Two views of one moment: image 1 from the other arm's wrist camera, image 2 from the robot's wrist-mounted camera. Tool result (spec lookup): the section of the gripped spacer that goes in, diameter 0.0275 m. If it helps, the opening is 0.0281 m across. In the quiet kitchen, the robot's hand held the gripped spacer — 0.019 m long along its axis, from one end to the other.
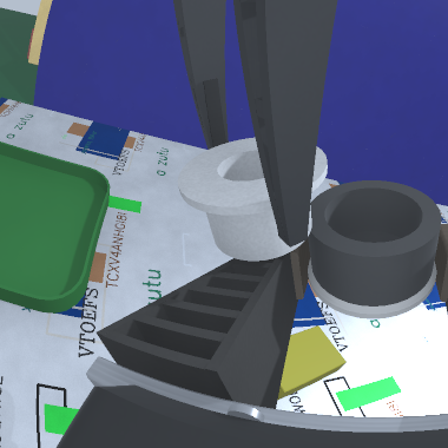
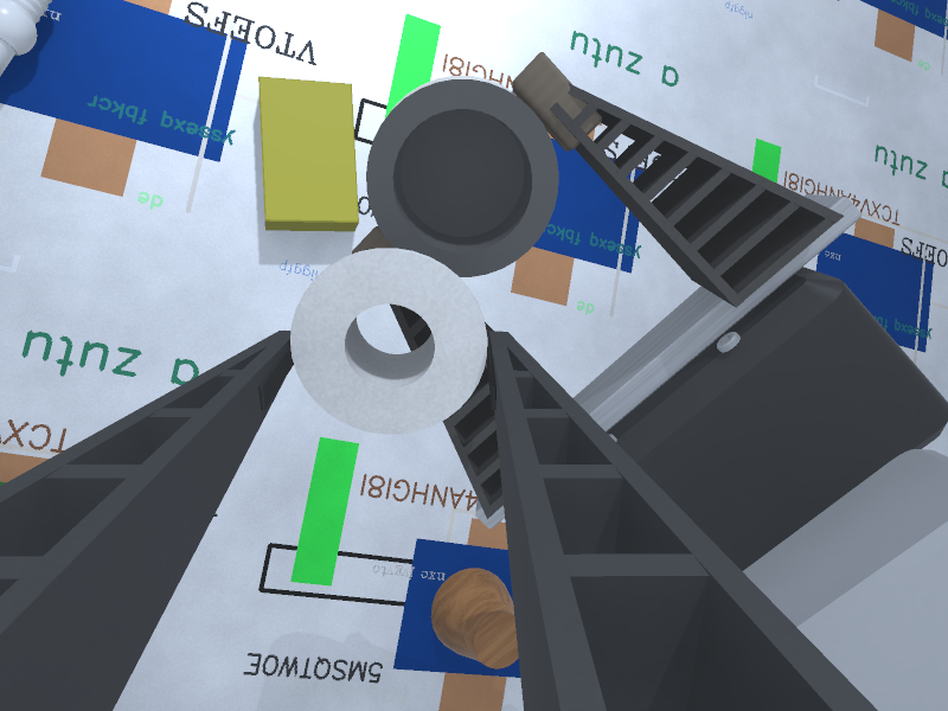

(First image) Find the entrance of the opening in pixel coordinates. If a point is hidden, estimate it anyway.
x=373, y=211
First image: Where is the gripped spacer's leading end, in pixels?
x=262, y=226
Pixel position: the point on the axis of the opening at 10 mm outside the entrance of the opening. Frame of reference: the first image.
x=374, y=180
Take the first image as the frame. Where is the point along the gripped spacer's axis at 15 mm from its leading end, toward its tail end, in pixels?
x=253, y=177
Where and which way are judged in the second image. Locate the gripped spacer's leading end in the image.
x=395, y=317
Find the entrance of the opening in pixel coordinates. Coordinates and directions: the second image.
x=462, y=183
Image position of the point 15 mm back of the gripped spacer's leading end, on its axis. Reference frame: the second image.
x=391, y=340
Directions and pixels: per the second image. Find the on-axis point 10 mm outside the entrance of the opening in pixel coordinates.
x=463, y=189
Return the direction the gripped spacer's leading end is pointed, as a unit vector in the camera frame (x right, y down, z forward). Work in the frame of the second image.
[-0.05, -0.36, 0.93]
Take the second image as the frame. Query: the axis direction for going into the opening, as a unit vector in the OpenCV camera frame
[-0.02, -0.35, 0.93]
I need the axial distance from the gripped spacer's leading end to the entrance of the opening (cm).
0.05 cm
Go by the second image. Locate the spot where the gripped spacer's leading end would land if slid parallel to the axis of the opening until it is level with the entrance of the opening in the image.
x=396, y=316
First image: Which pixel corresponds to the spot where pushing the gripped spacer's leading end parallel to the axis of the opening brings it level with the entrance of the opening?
x=262, y=227
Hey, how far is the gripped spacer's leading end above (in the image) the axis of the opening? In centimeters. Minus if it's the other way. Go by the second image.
-2.81
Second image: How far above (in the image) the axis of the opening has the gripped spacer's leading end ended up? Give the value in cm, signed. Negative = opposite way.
-2.81
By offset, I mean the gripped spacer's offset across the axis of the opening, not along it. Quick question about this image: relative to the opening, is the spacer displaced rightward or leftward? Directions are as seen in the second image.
It's displaced leftward.
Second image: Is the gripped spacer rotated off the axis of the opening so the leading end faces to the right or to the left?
left
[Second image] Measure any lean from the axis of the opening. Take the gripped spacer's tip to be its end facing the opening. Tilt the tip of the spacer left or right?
Right
